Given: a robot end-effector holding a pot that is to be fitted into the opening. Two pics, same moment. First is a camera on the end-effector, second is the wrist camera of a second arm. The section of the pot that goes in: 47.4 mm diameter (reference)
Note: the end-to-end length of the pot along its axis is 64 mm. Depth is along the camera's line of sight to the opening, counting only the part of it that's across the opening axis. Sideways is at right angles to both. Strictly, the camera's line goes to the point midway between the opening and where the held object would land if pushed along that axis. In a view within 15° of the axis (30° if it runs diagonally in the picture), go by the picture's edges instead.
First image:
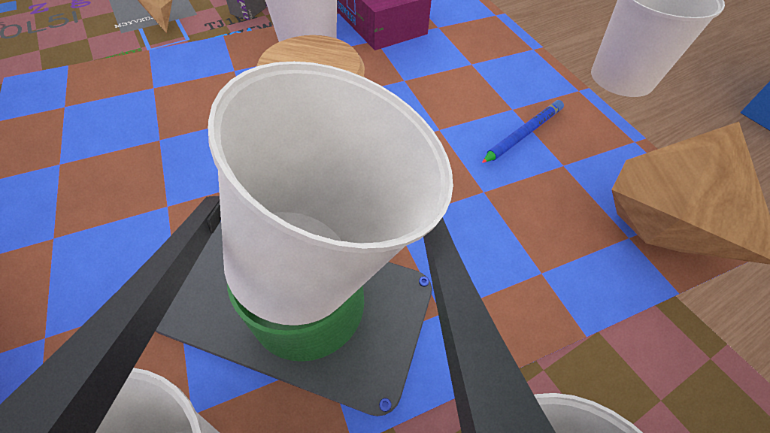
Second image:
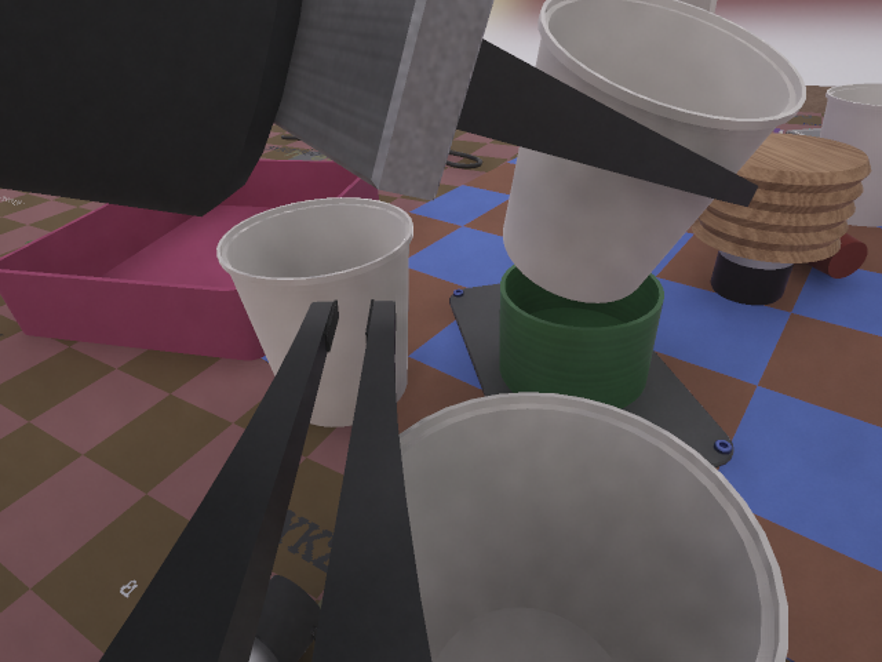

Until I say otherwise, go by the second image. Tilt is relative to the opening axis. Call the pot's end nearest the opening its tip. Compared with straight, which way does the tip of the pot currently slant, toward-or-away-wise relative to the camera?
Away from the camera
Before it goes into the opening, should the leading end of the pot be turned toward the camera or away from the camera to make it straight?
toward
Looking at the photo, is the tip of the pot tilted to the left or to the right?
To the left.
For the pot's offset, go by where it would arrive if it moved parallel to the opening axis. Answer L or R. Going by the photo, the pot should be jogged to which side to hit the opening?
R
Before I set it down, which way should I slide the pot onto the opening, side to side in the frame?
Right
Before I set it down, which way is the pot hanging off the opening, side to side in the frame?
Left
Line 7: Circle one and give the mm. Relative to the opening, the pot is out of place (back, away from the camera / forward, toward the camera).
Forward, toward the camera, 7 mm
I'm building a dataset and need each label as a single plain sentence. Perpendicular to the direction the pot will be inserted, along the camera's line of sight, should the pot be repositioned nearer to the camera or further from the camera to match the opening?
It should be repositioned further from the camera.
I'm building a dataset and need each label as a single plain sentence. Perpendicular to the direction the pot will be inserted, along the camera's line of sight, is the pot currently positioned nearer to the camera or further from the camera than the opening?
It is positioned nearer to the camera.
